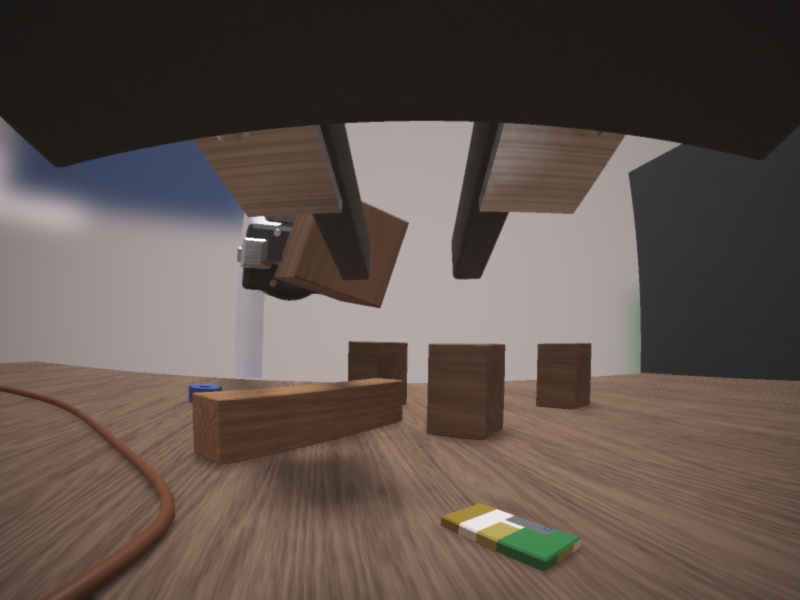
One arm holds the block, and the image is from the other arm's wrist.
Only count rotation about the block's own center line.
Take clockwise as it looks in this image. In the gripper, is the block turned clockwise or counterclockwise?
Clockwise

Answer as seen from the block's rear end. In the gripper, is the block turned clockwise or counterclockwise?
Counterclockwise

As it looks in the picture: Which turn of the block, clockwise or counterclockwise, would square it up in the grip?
Counterclockwise
